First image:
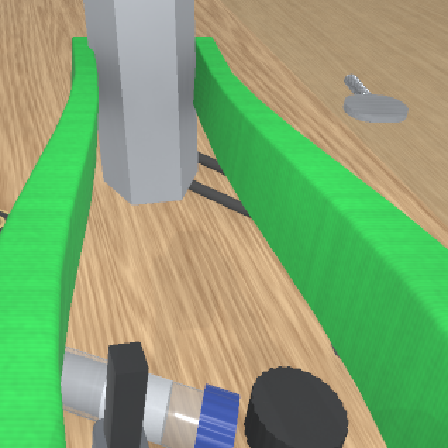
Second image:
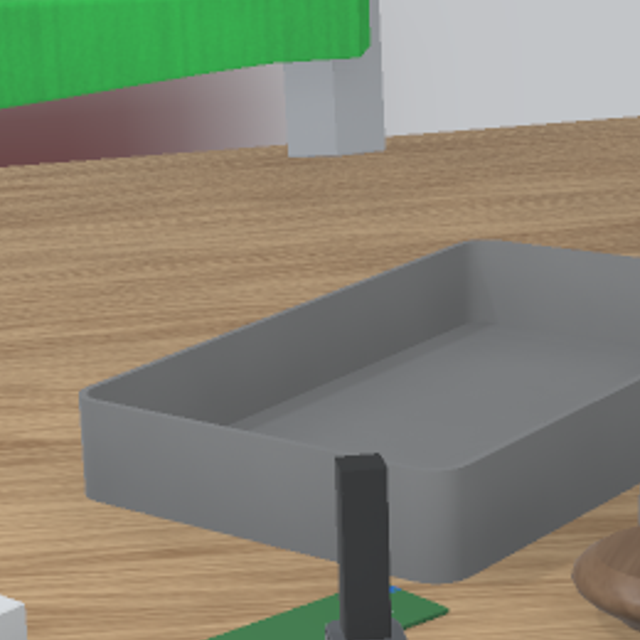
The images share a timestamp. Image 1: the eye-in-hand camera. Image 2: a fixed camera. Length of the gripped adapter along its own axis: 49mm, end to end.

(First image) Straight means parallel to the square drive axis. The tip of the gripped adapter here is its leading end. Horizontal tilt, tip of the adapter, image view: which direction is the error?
Right
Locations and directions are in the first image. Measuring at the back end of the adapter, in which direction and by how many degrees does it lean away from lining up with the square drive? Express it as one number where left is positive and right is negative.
+7°
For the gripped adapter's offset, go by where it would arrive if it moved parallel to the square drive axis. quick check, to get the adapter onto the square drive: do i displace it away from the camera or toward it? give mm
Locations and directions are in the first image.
away from the camera, 2.7 mm
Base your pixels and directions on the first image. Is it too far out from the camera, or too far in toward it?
Too far in toward the camera, 2.7 mm.
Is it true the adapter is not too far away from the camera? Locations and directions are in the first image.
Yes
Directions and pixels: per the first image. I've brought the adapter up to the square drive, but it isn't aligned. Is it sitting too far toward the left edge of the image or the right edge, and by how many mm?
The right edge, 1.5 mm
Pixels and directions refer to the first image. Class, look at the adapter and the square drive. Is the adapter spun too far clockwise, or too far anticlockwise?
clockwise
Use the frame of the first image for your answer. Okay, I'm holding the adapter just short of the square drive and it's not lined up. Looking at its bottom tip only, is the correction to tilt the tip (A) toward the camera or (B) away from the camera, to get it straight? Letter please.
A
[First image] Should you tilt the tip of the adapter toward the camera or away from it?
toward
